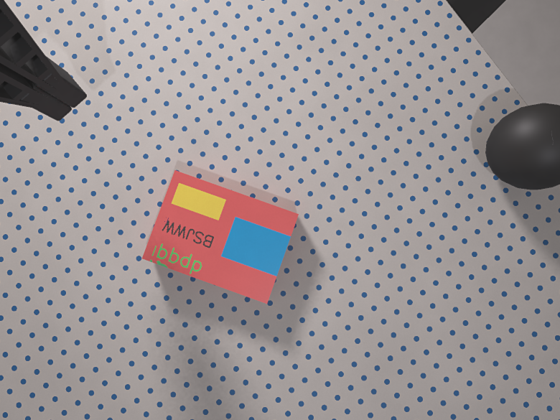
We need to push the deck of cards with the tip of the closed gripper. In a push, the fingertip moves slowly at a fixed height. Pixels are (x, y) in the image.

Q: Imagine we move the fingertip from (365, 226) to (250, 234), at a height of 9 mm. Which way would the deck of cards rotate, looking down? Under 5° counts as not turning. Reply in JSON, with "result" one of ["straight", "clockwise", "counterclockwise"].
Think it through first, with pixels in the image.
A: In the image, it goes mostly left.
The center of mass is at (222, 235).
The push's line passes through the center of mass.
Pushing left, through the center of mass, slides it with almost no turn.
Answer: {"result": "straight"}
